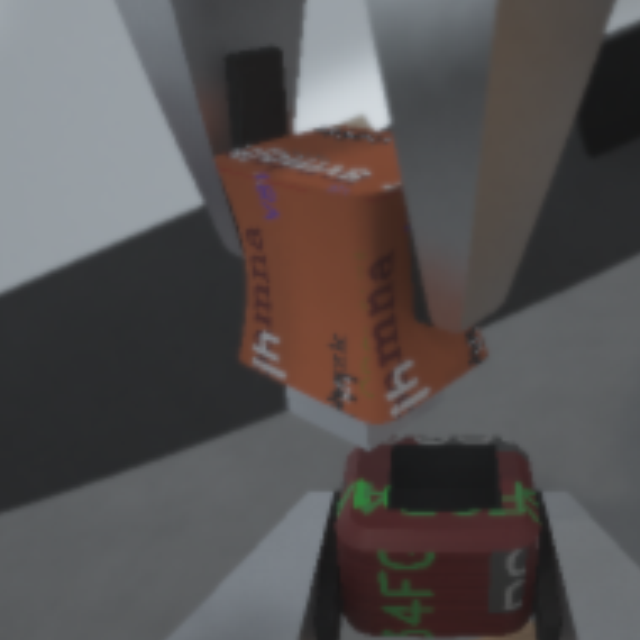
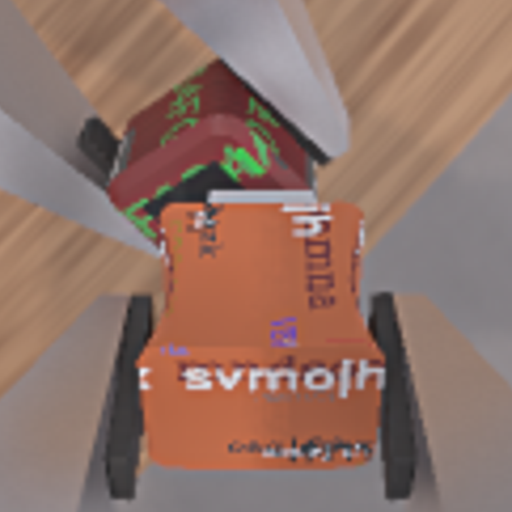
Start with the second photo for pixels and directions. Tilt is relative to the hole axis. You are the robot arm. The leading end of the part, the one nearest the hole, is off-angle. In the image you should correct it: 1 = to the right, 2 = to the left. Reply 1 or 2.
1
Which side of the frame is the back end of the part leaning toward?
Right
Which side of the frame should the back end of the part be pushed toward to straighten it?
Left
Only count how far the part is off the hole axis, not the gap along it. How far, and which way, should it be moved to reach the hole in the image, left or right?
7.3 mm left
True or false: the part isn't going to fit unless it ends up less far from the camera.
False
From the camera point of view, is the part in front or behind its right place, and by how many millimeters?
In front, 6.2 mm
